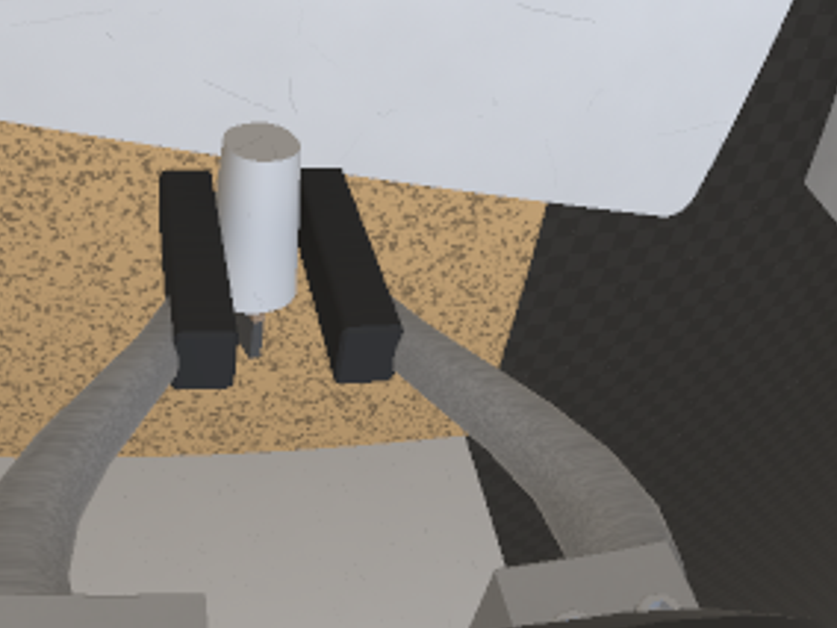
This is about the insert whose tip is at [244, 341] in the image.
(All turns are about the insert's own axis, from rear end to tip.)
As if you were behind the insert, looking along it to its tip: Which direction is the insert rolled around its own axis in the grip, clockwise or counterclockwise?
Counterclockwise
